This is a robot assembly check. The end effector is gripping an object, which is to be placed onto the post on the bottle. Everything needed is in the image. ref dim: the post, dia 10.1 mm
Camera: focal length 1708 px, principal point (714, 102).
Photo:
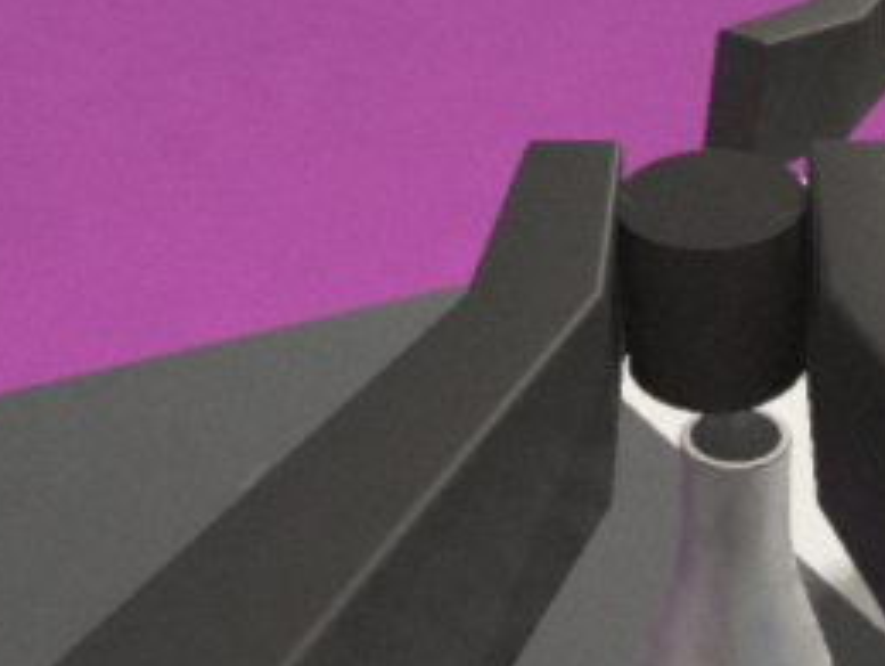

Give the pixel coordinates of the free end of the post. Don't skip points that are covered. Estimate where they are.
(735, 434)
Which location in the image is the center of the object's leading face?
(717, 359)
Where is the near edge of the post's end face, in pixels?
(735, 469)
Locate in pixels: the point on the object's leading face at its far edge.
(717, 306)
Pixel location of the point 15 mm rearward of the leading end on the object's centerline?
(711, 208)
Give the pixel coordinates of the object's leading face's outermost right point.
(808, 357)
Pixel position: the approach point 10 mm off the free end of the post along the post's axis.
(736, 338)
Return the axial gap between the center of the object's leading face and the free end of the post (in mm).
9.9 mm
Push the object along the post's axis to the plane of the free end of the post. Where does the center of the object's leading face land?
(717, 455)
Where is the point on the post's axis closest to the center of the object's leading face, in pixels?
(736, 339)
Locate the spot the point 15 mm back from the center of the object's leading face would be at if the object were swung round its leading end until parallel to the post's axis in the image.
(717, 202)
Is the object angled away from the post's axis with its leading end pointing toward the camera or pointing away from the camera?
away
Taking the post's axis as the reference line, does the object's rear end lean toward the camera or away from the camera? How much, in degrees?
toward, 4 degrees
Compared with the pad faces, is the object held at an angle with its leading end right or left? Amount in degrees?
right, 2 degrees
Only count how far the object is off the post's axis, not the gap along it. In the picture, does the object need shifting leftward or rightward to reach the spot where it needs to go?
It needs shifting rightward.
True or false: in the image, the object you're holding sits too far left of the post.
True
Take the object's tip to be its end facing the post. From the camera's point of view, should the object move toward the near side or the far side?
Toward the far side.
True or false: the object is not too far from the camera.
True
